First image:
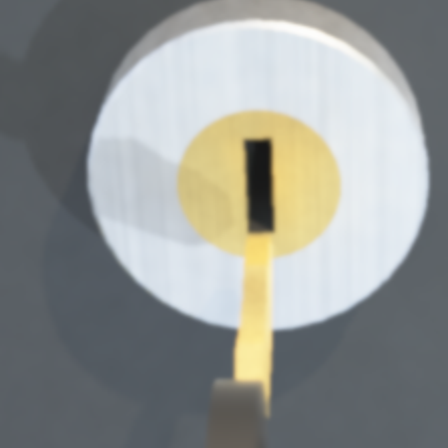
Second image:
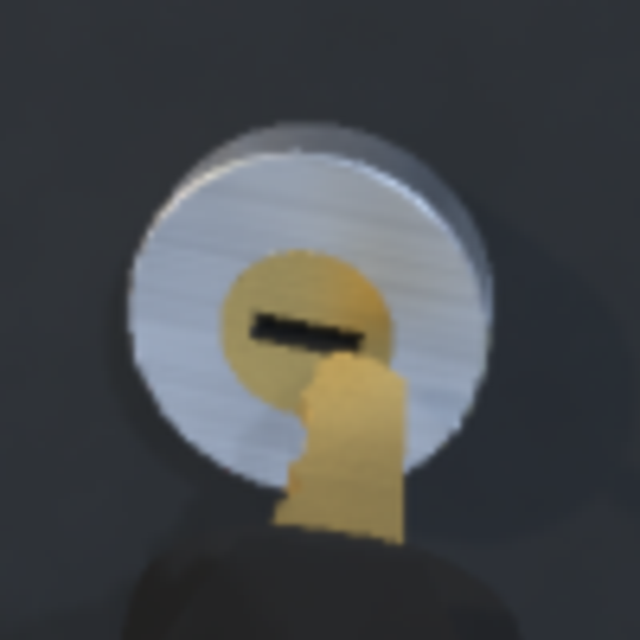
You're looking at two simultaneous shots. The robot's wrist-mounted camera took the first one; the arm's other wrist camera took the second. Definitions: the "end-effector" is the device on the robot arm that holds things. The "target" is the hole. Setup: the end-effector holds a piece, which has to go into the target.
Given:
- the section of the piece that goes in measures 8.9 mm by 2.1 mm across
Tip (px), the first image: [260, 248]
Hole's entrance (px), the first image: [259, 186]
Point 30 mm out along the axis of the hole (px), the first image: [248, 359]
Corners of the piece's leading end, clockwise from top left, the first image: [248, 235], [271, 235], [272, 260], [249, 261]
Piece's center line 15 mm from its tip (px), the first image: [254, 347]
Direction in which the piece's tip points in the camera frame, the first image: [-0.05, -0.56, 0.82]
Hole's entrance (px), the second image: [306, 336]
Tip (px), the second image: [350, 365]
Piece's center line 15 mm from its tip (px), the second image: [343, 453]
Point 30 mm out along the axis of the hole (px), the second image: [242, 510]
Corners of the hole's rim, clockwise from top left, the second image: [253, 310], [364, 332], [359, 361], [249, 339]
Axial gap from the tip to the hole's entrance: 4.0 mm
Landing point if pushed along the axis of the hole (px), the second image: [356, 345]
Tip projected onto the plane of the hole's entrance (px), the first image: [261, 228]
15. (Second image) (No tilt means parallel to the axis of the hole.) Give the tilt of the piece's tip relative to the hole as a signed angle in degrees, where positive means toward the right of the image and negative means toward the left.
-5°
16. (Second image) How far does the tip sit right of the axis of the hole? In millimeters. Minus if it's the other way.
+4.2
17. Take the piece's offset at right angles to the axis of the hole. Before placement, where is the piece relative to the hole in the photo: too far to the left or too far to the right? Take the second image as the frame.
It's too far to the right.
